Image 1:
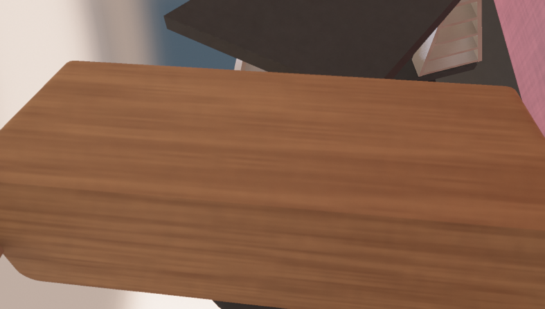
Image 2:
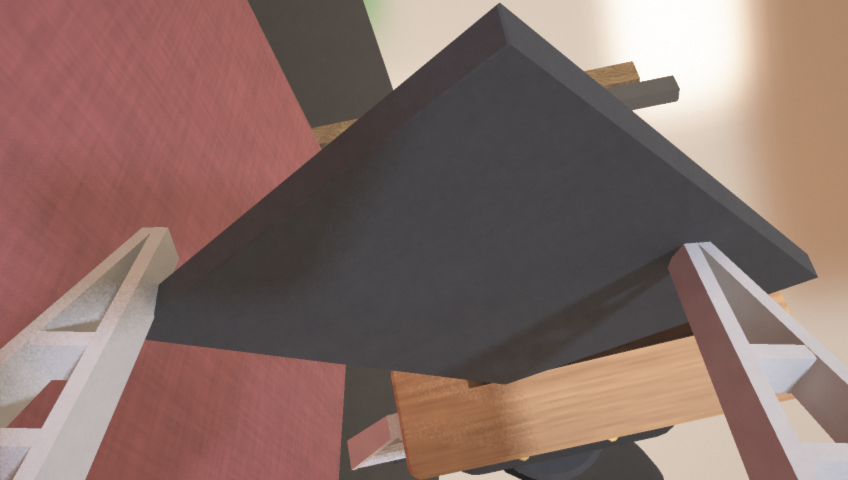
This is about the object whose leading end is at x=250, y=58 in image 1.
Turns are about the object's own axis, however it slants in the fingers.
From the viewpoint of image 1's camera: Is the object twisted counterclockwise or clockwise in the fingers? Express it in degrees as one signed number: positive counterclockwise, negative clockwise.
-12

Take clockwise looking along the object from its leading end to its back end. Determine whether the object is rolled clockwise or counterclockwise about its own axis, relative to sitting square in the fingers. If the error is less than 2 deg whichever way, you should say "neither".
Clockwise

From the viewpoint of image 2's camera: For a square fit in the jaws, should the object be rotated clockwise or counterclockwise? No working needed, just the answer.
Clockwise

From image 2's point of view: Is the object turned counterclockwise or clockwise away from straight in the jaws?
Counterclockwise
